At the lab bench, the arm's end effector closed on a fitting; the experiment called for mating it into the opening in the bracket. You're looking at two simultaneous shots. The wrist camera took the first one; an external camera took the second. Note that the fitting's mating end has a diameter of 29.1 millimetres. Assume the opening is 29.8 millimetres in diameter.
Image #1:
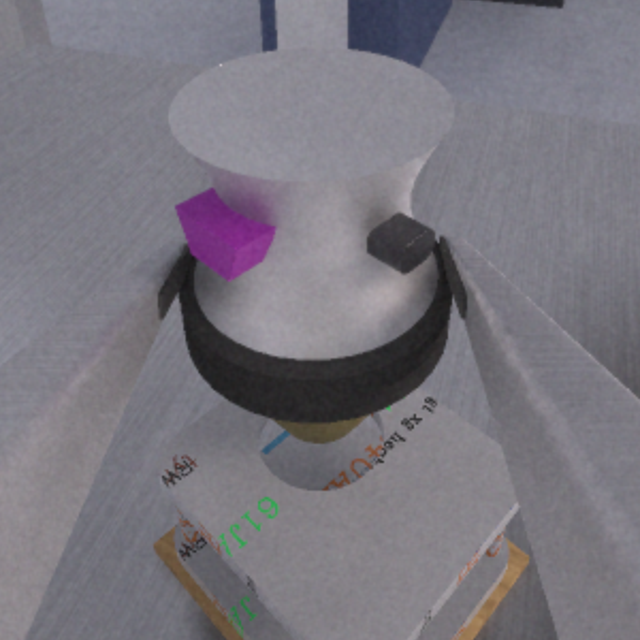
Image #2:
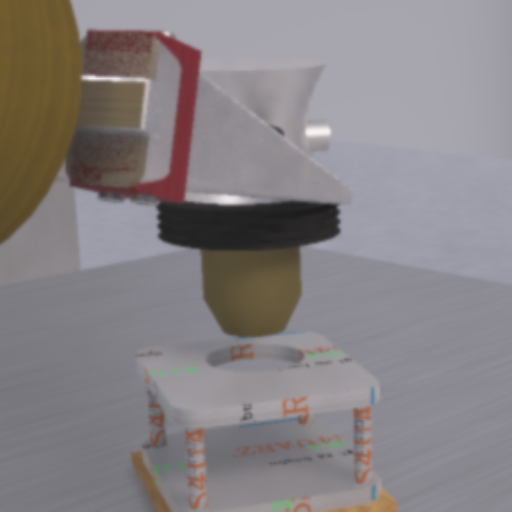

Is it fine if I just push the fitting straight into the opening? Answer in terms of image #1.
Yes. It's lined up and straight, so guide it straight in.
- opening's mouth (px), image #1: (320, 432)
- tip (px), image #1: (320, 407)
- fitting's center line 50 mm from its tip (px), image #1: (315, 233)
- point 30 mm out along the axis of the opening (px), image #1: (318, 341)
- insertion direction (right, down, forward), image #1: [0.00, 0.84, 0.54]
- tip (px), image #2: (254, 328)
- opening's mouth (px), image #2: (255, 357)
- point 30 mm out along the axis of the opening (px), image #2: (251, 259)
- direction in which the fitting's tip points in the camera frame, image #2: [0.00, 0.96, 0.28]
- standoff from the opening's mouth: 8.9 mm
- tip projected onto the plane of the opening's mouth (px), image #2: (255, 357)
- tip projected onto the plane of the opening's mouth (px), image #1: (320, 432)
